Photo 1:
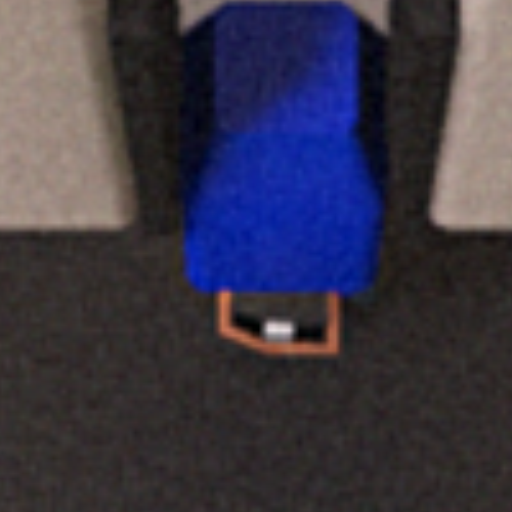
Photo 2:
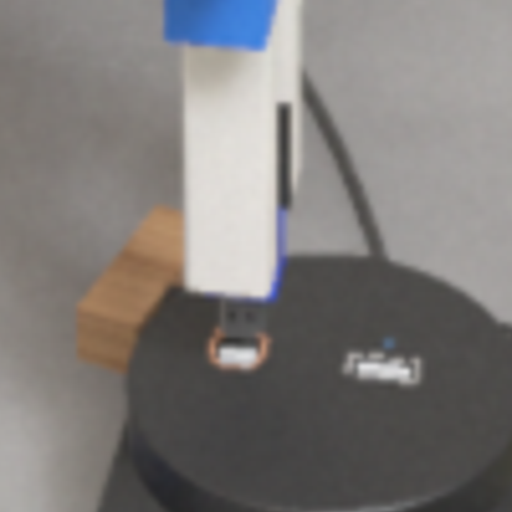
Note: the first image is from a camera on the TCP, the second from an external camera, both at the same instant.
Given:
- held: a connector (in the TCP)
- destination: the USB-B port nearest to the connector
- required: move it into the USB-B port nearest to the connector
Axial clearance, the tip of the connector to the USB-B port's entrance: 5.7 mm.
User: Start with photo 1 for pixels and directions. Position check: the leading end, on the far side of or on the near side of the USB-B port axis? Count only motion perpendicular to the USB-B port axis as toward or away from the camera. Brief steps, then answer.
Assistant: Photo 1: leading end at (280, 276), USB-B port at (279, 292)
Photo 2: leading end at (243, 327), USB-B port at (237, 350)
Let g be the gap along the axis, d the offset away from photo 1's camera, and s the offset to the right in photo 1
s ≈ 0.1 mm
In photo 1 it looks 1.1 mm out along the axis: 0.39 g + 0.92 d = 1.1
In photo 2 it looks 4.2 mm out along the axis: 0.76 g + 0.1 d + 0.65 s = 4.2
Solving: g = 5.6 mm, d = -1.2 mm
=> Near side

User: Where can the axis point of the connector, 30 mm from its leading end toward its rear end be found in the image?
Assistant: (285, 66)

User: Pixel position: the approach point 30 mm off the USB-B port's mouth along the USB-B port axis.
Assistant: (278, 101)

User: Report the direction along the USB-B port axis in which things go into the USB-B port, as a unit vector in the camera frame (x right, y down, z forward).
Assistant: [0.00, 0.17, 0.98]

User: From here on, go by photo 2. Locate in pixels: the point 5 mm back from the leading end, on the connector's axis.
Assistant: (243, 307)

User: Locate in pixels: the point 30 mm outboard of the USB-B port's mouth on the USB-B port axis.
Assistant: (237, 226)

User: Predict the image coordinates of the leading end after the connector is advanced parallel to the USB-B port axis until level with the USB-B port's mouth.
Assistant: (243, 350)

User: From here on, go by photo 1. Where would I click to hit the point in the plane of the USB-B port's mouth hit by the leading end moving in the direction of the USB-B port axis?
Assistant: (280, 305)
